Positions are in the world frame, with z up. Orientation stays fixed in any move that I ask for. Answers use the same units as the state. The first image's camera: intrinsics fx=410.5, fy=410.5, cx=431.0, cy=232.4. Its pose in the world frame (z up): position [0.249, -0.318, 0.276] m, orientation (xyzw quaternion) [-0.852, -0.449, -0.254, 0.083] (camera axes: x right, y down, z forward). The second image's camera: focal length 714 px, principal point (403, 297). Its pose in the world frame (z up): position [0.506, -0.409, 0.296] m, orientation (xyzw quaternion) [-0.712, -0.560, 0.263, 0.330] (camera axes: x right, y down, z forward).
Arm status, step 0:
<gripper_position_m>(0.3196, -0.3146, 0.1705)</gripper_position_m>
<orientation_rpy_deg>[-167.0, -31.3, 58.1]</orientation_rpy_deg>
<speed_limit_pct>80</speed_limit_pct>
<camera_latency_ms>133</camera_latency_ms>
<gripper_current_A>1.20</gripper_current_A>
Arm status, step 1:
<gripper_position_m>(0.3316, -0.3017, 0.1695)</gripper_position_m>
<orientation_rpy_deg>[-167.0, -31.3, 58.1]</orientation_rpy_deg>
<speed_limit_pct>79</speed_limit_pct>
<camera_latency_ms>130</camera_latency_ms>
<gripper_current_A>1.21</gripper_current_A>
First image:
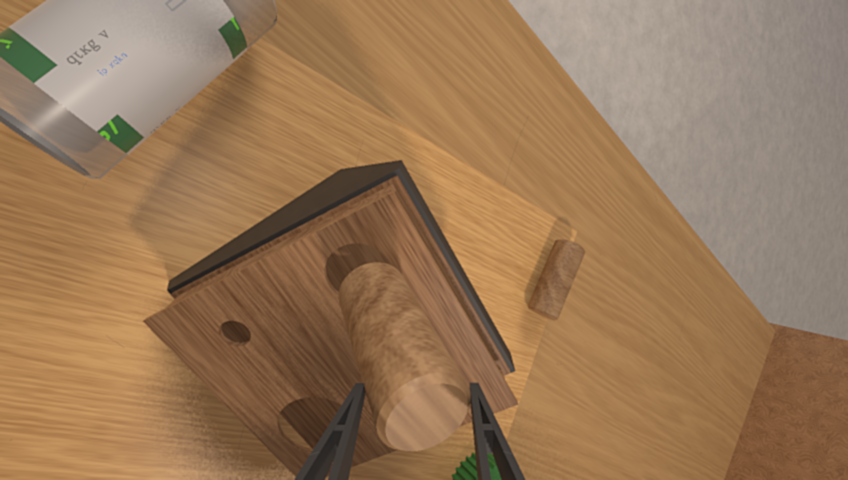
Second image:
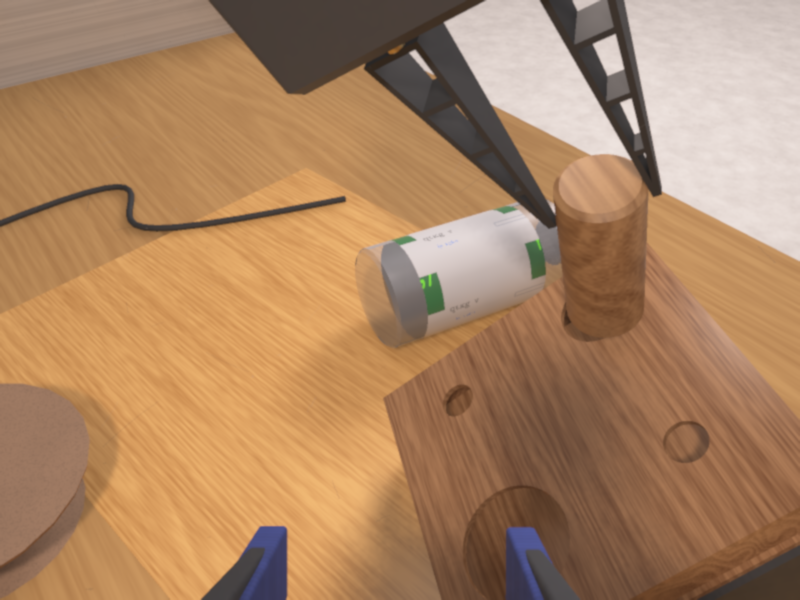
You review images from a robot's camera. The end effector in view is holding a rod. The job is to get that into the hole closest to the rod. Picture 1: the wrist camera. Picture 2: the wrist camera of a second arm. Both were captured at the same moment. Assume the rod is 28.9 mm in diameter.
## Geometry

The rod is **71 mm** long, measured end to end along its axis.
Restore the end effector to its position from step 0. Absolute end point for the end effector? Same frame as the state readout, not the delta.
(0.3196, -0.3146, 0.1705)

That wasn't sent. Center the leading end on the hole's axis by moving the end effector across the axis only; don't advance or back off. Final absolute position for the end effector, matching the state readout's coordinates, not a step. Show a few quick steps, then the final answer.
Now at (0.3316, -0.3017, 0.1695)
Move by (-0.0070, -0.0026, -0.0018)
x: 0.3316 - 0.0070 = 0.3246
y: -0.3017 - 0.0026 = -0.3043
z: 0.1695 - 0.0018 = 0.1677
Answer: (0.3246, -0.3043, 0.1677)
